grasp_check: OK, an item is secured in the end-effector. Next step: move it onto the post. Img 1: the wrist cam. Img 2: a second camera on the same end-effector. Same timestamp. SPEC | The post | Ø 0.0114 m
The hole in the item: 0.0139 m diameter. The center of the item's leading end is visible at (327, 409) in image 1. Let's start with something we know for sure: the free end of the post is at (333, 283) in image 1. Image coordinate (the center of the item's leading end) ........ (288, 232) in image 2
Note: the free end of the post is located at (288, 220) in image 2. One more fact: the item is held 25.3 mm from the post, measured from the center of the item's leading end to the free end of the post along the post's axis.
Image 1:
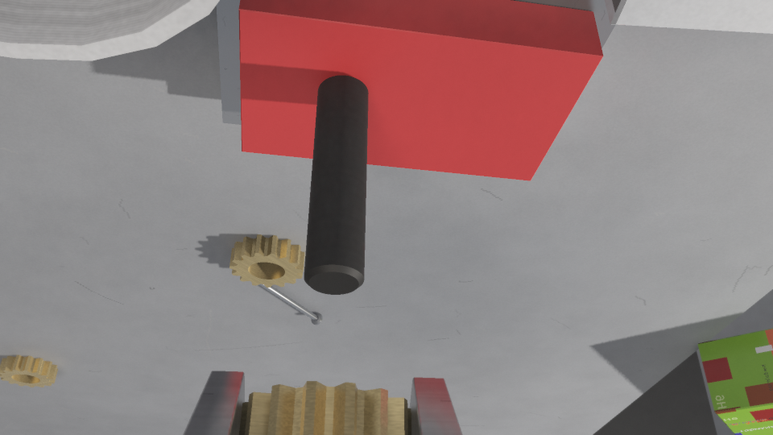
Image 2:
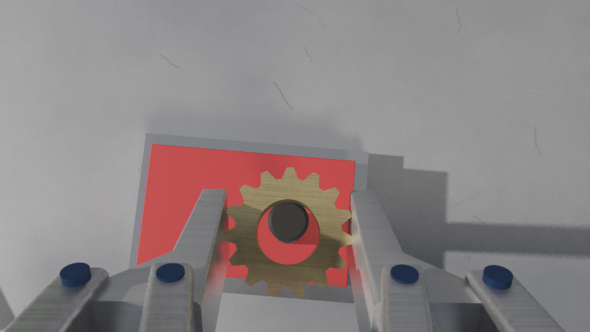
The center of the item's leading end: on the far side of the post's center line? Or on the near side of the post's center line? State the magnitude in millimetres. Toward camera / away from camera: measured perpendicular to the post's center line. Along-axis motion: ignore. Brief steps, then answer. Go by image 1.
Leading end at (327, 409), post at (333, 283)
Gap along the axis ≈ 25.3 mm
Pushed straight on, it lands at (334, 273)
Its miss has a component of 10.4 px to the near side
Scale that way ≈ 2.48 px/mm
Offset = 10.4 / 2.48 = 4.2 mm
Final answer: Near side, 4.2 mm
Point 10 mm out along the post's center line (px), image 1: (331, 333)
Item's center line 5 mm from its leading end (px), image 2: (288, 232)
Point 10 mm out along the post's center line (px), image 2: (288, 218)
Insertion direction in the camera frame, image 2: [-0.02, 0.15, 0.99]
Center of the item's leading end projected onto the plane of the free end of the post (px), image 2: (288, 235)
